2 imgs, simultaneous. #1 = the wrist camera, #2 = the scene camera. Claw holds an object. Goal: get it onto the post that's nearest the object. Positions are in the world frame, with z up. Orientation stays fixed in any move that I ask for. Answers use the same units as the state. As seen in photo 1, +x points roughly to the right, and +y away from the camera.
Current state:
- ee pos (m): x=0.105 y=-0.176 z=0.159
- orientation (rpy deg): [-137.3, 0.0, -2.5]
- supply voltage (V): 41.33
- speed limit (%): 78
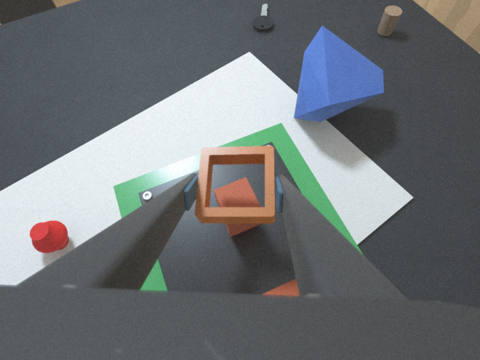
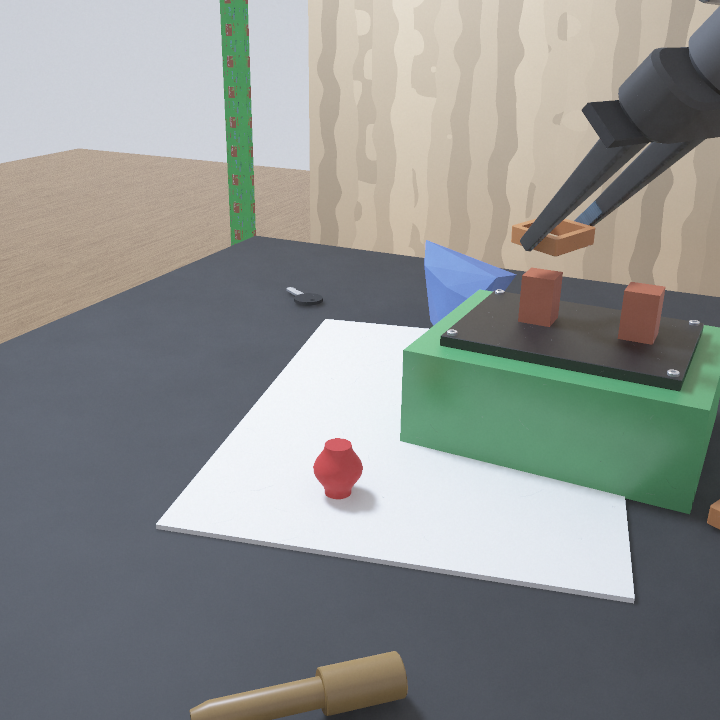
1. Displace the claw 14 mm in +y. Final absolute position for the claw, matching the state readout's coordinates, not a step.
x=0.105 y=-0.162 z=0.159
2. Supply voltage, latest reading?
41.33 V
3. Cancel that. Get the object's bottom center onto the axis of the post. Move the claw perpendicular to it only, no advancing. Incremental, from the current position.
x=-0.002 y=0.004 z=0.000
